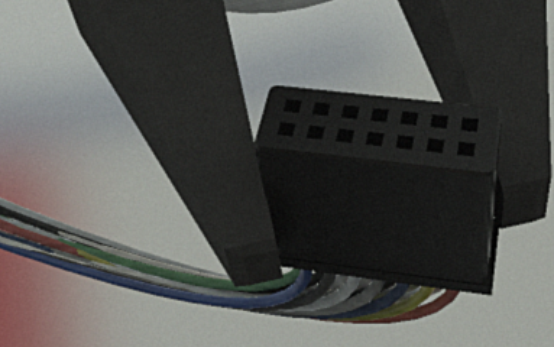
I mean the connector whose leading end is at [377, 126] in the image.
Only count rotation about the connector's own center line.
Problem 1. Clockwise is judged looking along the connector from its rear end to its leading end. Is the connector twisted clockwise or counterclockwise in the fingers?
counterclockwise
